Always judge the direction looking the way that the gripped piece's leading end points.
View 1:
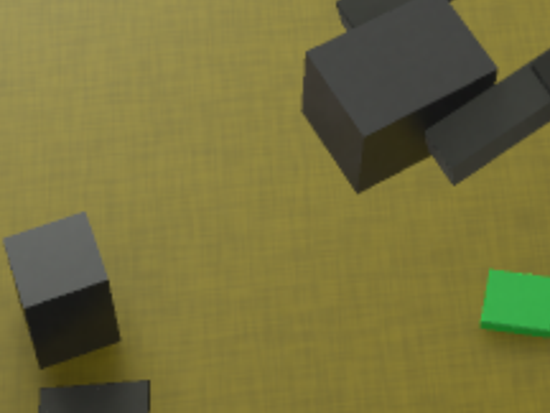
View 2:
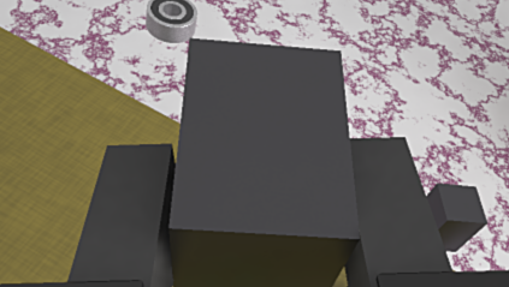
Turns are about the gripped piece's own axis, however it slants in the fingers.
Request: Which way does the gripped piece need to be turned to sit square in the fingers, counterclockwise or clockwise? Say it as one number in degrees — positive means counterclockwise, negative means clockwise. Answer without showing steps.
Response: 7
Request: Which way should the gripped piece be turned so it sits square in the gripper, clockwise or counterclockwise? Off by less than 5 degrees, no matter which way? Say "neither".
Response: counterclockwise
